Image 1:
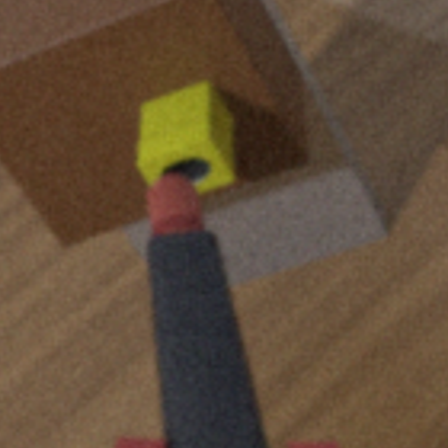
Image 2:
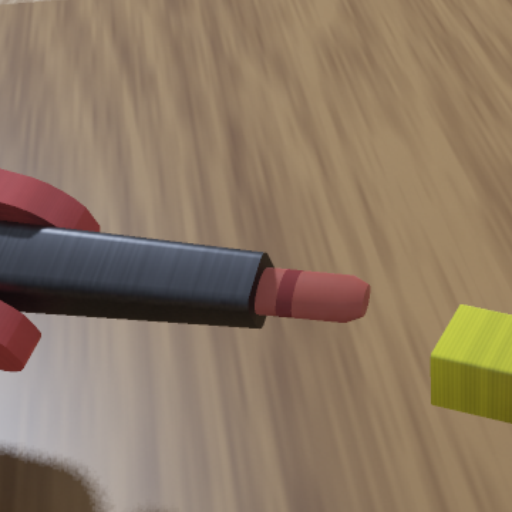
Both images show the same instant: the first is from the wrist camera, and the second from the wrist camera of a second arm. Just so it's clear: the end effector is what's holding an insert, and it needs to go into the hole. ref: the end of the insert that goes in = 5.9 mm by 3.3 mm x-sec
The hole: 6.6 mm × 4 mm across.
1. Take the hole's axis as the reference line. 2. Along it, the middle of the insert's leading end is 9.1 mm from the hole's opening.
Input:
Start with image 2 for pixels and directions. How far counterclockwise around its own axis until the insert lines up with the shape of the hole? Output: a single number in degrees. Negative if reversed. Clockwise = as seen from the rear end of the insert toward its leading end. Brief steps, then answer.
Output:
Across its leading end, its midline runs from [362, 315] to [369, 285]
Matched to the hole, that would run from [361, 311] to [370, 290]
So it's rolled about 24° clockwise
So: 24
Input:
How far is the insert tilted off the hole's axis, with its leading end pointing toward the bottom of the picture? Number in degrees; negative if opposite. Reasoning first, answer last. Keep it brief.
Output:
Leading end at [366, 300]
30 mm back along its center line: [116, 276]
If it were straight, that would be at [132, 250]
The difference has a component of 29.2 px toward the bottom of the picture
At about 8.55 px/mm, that's 29.2 / 8.55 = 3.4 mm
Its rear end leans asin(3.4 / 30) = 7° that way, so its leading end points toward the top of the picture
So: -7
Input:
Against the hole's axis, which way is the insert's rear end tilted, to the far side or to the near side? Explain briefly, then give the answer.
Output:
Leading end at [366, 300]
30 mm back along its center line: [116, 276]
If it were straight, that would be at [132, 250]
The difference has a component of 11.7 px to the near side
At about 4.82 px/mm, that's 11.7 / 4.82 = 2.4 mm
Its rear end leans asin(2.4 / 30) = 5° that way, so its leading end points to the far side
So: Near side
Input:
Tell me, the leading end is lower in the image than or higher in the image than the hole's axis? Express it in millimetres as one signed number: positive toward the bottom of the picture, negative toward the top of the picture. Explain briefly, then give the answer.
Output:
Leading end at [366, 300], hole at [446, 353]
Gap along the axis ≈ 9.1 mm
Pushed straight in, it lands at [441, 316]
Its miss has a component of 35.1 px toward the top of the picture
Scale that way ≈ 8.88 px/mm
Offset = 35.1 / 8.88 = 4.0 mm
So: -4.0
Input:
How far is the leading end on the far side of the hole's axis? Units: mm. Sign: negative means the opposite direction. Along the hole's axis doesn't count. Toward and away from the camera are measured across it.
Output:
-5.1
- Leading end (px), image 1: [170, 182]
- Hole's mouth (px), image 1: [185, 172]
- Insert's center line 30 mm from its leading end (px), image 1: [204, 382]
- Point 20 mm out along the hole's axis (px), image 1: [182, 289]
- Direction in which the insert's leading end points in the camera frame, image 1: [-0.08, -0.48, 0.87]
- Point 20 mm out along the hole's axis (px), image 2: [288, 318]
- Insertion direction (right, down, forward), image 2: [0.96, 0.19, -0.22]
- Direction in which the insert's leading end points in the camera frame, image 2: [0.99, 0.09, -0.13]
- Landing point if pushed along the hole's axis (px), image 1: [172, 133]
